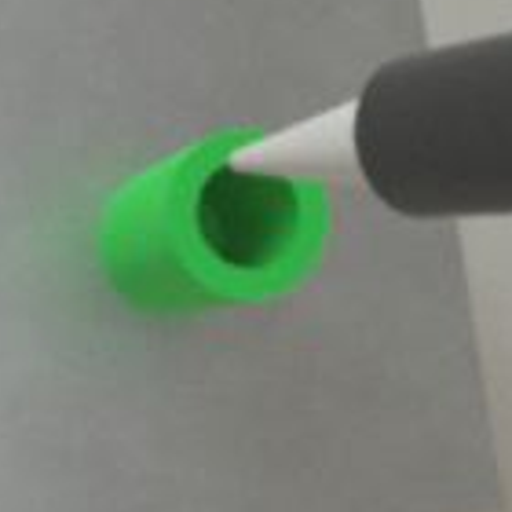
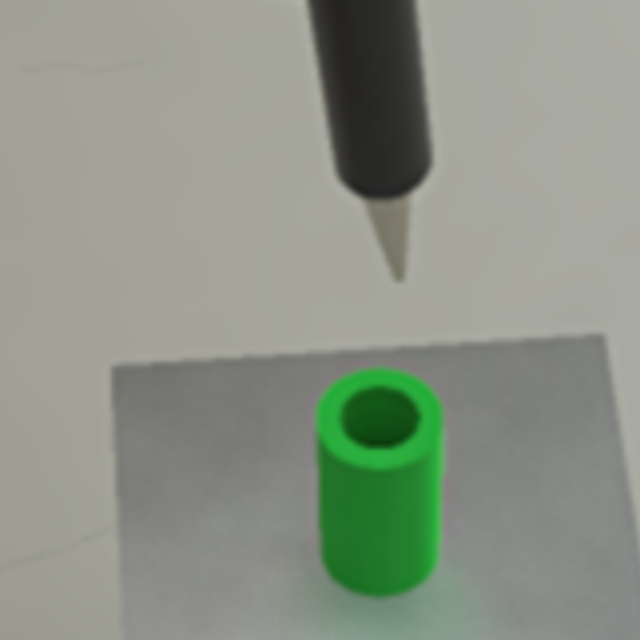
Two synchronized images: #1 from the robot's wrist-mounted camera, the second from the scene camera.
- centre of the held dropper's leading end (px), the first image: (239, 161)
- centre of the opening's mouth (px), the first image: (248, 213)
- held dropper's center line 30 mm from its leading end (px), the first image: (416, 136)
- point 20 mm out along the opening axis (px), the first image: (310, 191)
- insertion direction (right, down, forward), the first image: [-0.33, 0.20, 0.92]
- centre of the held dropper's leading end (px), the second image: (399, 277)
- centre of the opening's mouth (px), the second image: (379, 417)
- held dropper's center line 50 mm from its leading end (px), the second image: (372, 75)
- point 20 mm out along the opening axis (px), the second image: (379, 329)
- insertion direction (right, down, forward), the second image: [-0.01, 0.53, 0.85]
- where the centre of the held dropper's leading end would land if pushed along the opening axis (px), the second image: (398, 376)
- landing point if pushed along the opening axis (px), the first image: (178, 189)
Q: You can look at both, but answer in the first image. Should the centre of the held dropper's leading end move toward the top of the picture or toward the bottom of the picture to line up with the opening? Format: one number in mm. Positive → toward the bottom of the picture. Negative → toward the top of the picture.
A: 5.5
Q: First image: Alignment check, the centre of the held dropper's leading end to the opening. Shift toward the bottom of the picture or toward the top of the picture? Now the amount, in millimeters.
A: down, 5.5 mm
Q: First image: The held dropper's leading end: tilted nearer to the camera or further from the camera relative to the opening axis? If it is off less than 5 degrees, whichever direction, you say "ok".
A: nearer
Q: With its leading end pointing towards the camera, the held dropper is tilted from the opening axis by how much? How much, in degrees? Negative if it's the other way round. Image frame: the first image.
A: 9
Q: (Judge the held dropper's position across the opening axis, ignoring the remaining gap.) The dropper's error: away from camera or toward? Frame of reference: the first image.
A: Toward the camera.
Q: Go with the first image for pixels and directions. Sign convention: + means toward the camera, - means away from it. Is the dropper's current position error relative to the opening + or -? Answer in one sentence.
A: The error is +.
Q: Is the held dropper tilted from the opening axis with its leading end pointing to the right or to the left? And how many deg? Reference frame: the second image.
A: right, 4 degrees
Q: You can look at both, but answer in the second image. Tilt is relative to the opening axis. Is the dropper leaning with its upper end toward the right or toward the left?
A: Its upper end is leaning toward the left.
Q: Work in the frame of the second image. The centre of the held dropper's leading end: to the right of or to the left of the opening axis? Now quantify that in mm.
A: right, 2.9 mm
